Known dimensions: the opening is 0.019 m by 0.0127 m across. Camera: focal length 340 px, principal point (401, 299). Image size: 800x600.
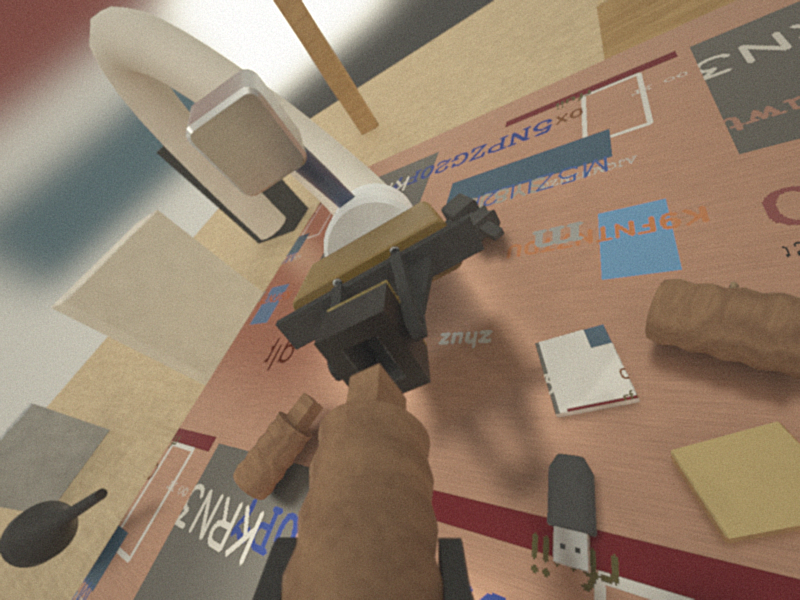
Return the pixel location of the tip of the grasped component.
(379, 386)
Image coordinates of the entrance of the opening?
(374, 364)
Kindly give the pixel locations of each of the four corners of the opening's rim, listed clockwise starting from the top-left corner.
(342, 351), (375, 336), (403, 376), (372, 389)
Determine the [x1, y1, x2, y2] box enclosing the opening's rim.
[342, 336, 403, 389]
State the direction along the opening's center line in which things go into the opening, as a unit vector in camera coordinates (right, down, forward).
[0.01, -0.46, 0.89]
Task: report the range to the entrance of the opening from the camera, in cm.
11.8 cm
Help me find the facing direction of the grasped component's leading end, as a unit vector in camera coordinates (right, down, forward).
[-0.01, -0.50, 0.86]
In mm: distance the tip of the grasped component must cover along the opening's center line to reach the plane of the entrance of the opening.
10 mm
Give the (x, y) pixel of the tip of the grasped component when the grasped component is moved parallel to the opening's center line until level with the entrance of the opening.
(381, 366)
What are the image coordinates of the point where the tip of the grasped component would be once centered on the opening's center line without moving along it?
(371, 384)
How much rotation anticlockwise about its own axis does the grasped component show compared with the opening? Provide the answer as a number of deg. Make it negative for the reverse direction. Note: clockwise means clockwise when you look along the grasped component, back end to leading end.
0
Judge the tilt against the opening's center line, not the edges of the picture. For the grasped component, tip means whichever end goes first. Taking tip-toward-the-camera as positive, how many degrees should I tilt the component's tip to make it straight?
-3 degrees
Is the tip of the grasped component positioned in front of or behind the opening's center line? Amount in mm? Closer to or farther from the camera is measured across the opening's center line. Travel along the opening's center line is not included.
1 mm behind
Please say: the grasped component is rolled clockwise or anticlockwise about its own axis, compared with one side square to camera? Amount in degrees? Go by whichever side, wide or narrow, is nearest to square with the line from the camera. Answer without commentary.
34° anticlockwise
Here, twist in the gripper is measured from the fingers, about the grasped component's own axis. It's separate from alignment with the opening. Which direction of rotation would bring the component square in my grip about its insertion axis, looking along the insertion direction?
Clockwise
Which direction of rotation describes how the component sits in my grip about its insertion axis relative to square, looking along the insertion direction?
Counterclockwise
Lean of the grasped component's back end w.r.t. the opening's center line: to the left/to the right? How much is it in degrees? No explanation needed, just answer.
1° right
